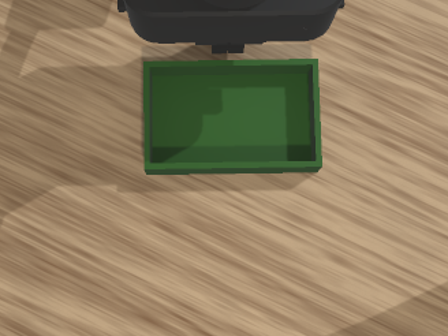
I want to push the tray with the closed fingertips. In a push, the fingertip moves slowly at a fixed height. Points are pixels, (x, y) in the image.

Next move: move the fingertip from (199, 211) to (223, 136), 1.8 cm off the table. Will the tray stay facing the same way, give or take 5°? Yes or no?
Yes
